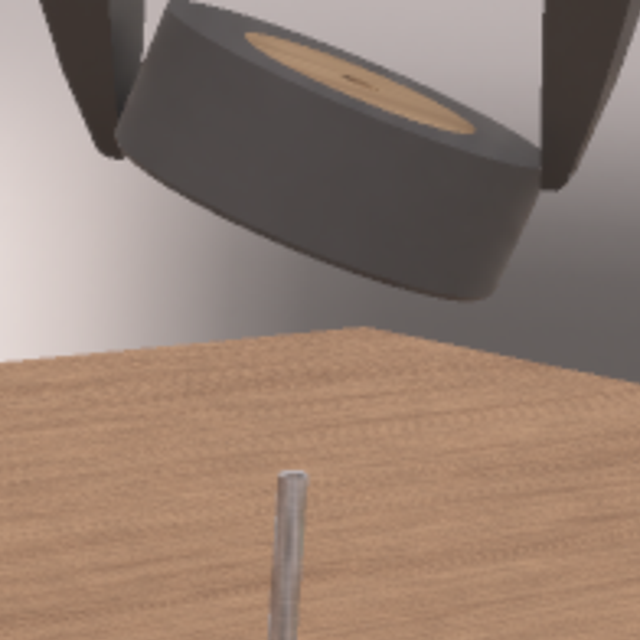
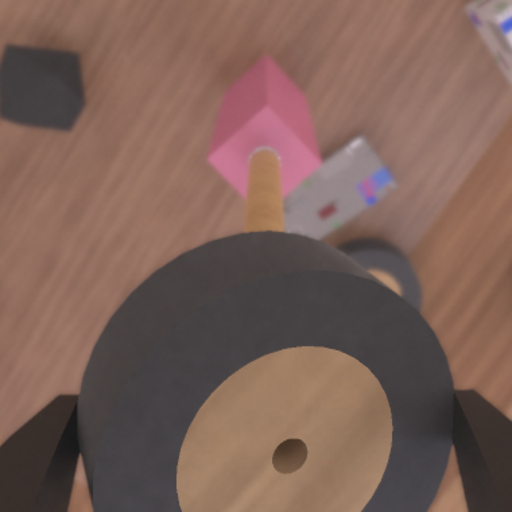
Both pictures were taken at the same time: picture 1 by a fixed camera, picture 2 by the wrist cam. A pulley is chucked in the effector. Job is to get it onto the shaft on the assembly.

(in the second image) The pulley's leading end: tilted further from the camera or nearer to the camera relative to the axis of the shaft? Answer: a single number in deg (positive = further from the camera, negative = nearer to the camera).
3
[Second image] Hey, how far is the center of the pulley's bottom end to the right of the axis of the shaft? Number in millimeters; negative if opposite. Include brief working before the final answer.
Leading end at x=247, y=390, shaft at x=263, y=323
Gap along the axis ≈ 28.8 mm
Pushed straight on, it lands at x=251, y=299
Its miss has a component of 13.1 px to the left
Scale that way ≈ 5.63 px/mm
Offset = 13.1 / 5.63 = 2.3 mm
Answer: -2.3
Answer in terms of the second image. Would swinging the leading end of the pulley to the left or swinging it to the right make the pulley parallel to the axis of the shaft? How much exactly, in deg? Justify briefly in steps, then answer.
Leading end at x=247, y=390
10 mm back along its center line: x=272, y=428
If it were straight, that would be at x=246, y=434
The difference has a component of 26.0 px to the right
At about 7.74 px/mm, that's 26.0 / 7.74 = 3.4 mm
Its tail end leans asin(3.4 / 10) = 20° that way, so its leading end points to the left
Answer: Right, 20°
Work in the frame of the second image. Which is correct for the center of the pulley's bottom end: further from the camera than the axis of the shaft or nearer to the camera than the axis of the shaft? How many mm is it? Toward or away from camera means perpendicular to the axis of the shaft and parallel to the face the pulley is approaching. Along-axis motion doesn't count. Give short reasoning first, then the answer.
The second image: leading end at x=247, y=390, shaft at x=263, y=323
The first image: leading end at x=302, y=216, shaft at x=293, y=471
Let g be the gap along the axis, d the offset away from the second image's camera, and s the offset to the right in the second image
s ≈ -2.3 mm
In the second image it looks 9.2 mm out along the axis: 0.46 g + 0.89 d + 0.02 s = 9.2
In the first image it looks 29.2 mm out along the axis: 0.98 g - 0.19 d - 0.05 s = 29.2
Solving: g = 28.8 mm, d = -4.5 mm
Answer: Nearer, 4.5 mm
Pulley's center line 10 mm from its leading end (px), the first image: x=337, y=135
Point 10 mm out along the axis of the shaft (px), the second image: x=263, y=352
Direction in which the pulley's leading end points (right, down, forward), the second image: [-0.36, -0.16, 0.92]
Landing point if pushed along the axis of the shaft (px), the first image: x=285, y=462
